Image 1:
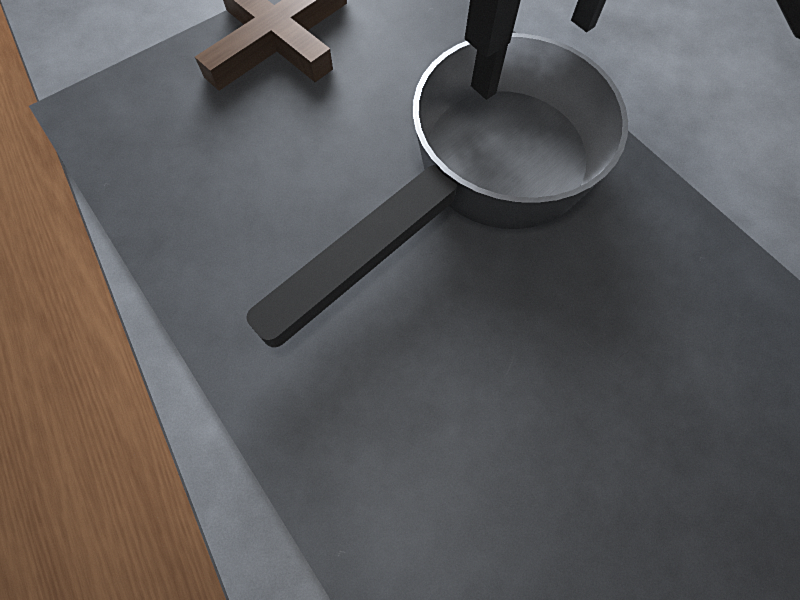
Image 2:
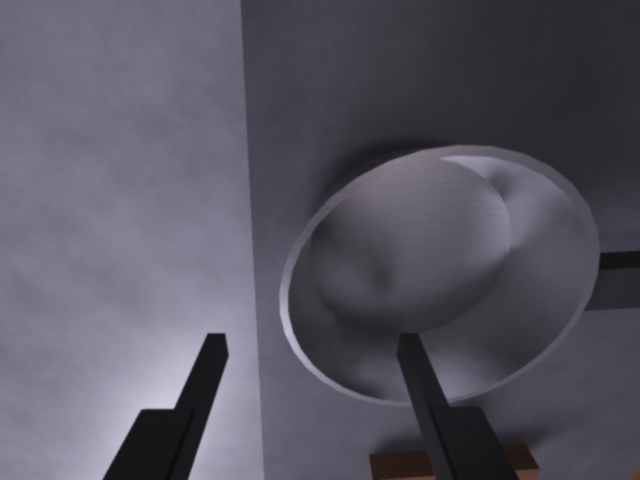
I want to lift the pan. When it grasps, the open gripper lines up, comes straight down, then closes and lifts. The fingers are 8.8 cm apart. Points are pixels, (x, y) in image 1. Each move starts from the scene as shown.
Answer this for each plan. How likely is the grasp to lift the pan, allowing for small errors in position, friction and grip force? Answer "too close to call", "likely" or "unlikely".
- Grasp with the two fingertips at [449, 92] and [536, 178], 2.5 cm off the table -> unlikely
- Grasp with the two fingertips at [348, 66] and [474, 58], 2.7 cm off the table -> unlikely
